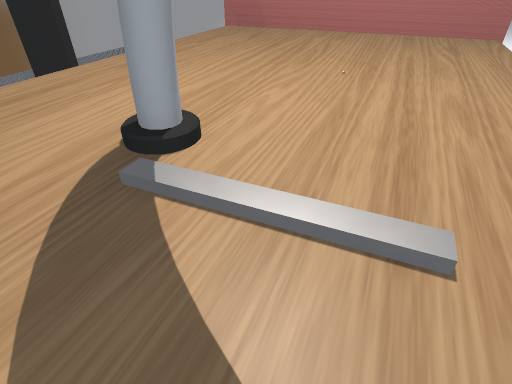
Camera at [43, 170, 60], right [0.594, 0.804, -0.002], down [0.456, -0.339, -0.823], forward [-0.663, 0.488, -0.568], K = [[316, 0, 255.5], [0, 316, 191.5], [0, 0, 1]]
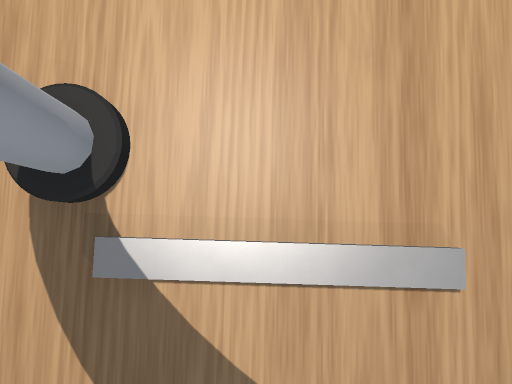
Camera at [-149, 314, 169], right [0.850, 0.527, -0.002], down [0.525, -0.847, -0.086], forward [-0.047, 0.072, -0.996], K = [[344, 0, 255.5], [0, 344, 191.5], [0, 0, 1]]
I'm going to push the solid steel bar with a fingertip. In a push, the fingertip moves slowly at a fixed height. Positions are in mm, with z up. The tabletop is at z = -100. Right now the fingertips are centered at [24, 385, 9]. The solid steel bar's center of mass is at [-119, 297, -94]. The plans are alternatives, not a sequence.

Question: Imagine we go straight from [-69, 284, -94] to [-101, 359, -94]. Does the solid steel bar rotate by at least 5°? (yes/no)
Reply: yes

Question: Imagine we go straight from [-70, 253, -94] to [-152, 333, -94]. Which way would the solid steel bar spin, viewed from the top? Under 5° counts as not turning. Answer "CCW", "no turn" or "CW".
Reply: CCW

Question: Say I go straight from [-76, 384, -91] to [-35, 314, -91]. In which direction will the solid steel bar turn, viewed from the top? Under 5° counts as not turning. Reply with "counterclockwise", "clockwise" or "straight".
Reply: clockwise

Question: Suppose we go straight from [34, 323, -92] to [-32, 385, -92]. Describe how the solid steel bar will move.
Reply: It slides, and turns counterclockwise by about 15° (seen from above).

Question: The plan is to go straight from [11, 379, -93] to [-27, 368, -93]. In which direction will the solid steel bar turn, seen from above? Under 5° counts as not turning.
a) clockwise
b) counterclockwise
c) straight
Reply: c
